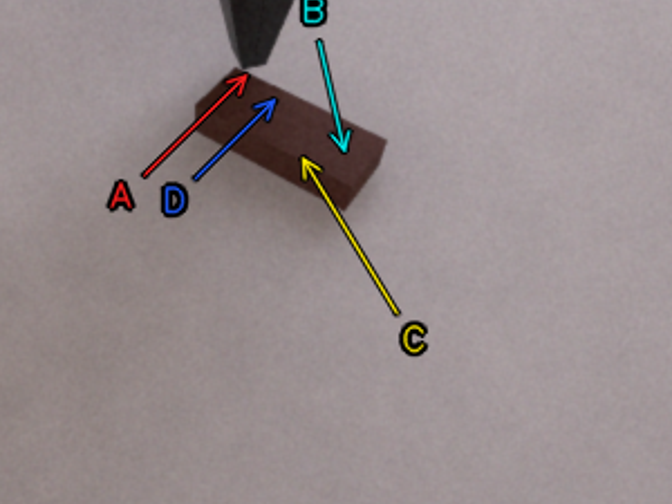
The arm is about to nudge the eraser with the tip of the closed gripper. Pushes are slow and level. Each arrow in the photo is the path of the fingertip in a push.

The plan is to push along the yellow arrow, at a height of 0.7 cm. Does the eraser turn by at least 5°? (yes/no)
yes
